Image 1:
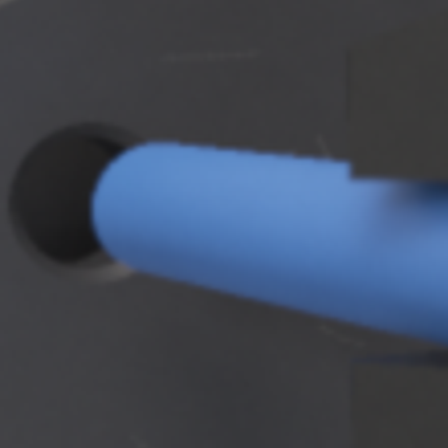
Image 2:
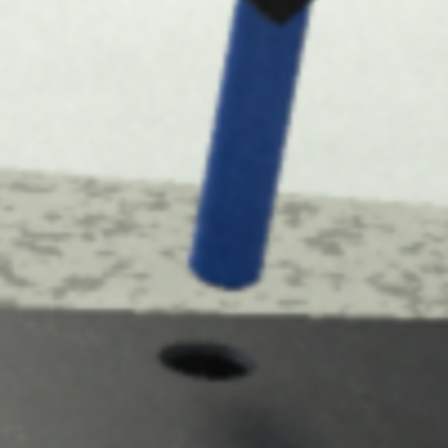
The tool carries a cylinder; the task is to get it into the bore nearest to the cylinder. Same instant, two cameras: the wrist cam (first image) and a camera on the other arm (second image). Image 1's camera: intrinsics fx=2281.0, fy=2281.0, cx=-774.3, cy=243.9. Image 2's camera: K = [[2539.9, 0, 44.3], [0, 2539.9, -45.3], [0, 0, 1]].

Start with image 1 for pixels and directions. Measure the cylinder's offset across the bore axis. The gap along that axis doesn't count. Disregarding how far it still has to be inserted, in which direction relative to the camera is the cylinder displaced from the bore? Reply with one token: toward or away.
away
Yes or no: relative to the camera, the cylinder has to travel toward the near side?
Yes
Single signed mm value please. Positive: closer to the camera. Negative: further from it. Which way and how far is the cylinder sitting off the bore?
-0.9
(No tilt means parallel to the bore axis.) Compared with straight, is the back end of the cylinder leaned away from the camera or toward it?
Away from the camera
